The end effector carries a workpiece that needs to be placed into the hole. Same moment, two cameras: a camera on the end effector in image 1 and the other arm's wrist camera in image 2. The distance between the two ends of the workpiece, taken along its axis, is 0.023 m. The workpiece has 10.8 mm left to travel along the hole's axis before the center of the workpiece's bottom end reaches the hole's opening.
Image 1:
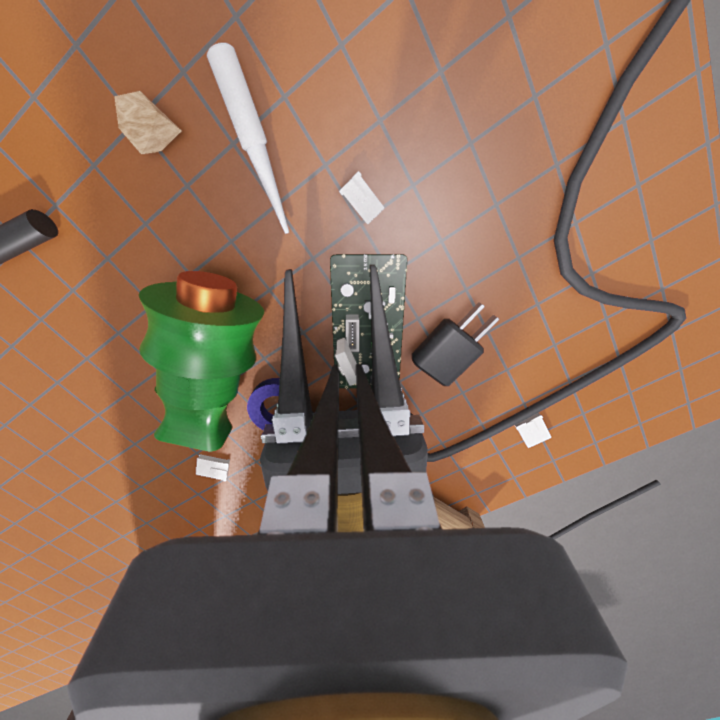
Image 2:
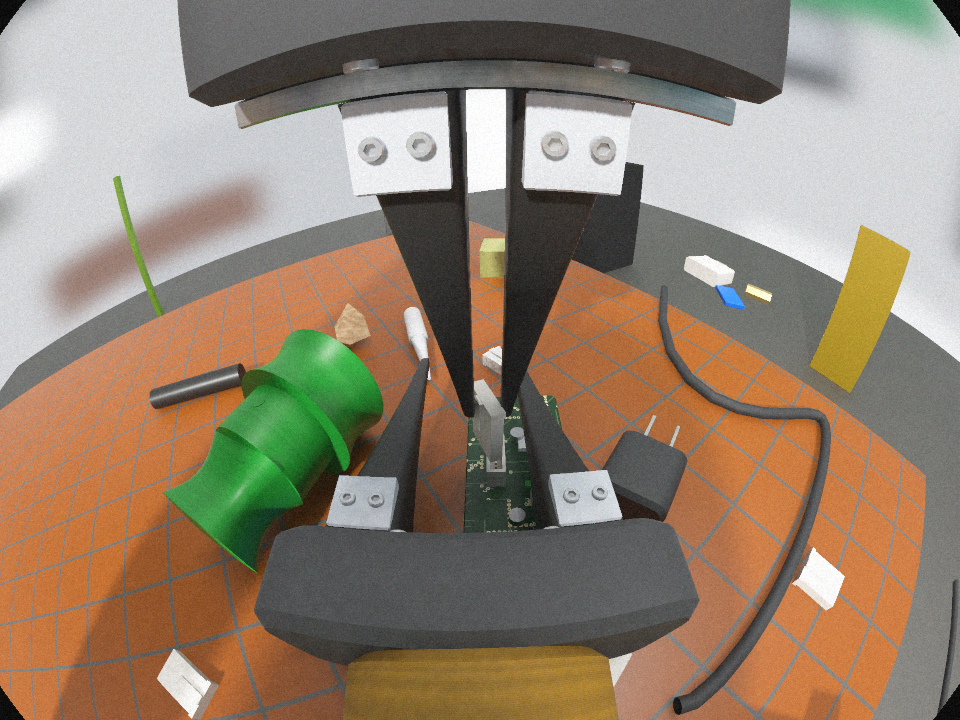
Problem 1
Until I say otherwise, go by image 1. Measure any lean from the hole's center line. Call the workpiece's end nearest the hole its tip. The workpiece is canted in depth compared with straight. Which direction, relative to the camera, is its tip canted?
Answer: Away from the camera
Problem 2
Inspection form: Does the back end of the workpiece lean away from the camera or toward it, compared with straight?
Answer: The back end leans 2° toward the camera.
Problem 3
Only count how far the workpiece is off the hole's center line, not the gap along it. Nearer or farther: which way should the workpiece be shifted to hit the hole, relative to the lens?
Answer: Nearer
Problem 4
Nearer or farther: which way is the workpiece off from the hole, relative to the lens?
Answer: Farther
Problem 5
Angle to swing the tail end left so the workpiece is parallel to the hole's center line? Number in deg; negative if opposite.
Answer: 1
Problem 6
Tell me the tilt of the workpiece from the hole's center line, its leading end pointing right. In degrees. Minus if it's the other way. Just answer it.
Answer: -1
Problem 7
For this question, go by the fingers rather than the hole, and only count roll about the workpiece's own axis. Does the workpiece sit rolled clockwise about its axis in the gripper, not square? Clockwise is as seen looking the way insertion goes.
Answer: No
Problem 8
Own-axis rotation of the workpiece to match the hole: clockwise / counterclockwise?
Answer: Clockwise
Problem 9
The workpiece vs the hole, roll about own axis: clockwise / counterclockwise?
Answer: Counterclockwise
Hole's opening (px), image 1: [352, 336]
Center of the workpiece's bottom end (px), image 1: [346, 351]
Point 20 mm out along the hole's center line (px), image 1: [352, 349]
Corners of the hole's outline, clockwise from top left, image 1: [348, 322], [356, 322], [356, 349], [348, 349]
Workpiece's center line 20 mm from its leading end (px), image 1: [347, 366]
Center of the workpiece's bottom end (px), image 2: [487, 444]
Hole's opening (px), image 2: [495, 451]
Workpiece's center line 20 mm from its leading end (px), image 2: [487, 404]
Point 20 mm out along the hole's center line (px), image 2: [495, 417]
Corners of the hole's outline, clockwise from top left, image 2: [489, 436], [501, 435], [502, 469], [489, 469]
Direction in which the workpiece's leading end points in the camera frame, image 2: [0.01, 0.82, 0.57]
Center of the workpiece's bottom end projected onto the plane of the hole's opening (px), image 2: [487, 462]
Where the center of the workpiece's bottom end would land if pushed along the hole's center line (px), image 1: [347, 344]
